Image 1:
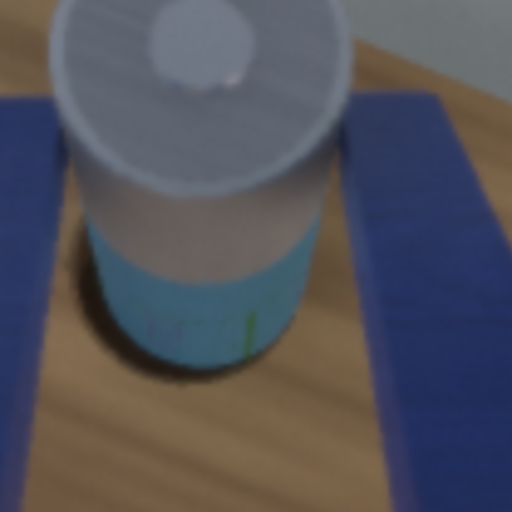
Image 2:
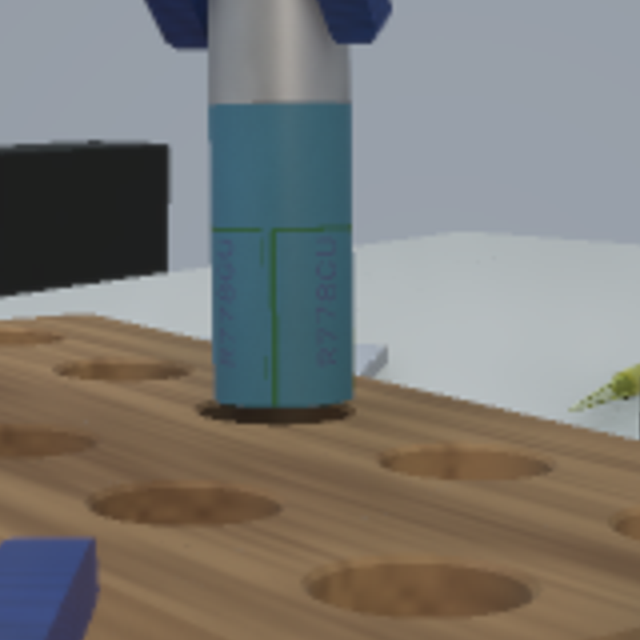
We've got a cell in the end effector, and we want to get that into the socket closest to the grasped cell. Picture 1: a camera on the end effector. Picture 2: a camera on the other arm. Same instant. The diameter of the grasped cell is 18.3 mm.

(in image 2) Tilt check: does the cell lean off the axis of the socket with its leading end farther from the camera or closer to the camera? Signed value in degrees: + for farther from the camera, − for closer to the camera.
-2
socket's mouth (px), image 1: (186, 268)
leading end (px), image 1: (203, 266)
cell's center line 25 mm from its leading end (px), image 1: (202, 201)
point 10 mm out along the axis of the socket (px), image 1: (190, 246)
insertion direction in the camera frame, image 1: [-0.05, 0.33, 0.94]
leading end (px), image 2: (284, 400)
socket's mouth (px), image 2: (274, 409)
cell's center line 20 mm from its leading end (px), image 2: (281, 245)
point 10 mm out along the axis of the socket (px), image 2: (275, 333)
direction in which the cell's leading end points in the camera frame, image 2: [0.01, 0.99, 0.14]
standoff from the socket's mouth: 1.4 mm
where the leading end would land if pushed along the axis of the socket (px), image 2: (284, 410)
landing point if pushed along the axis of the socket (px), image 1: (202, 268)

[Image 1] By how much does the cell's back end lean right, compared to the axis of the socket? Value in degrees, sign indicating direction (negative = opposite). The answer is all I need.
-3
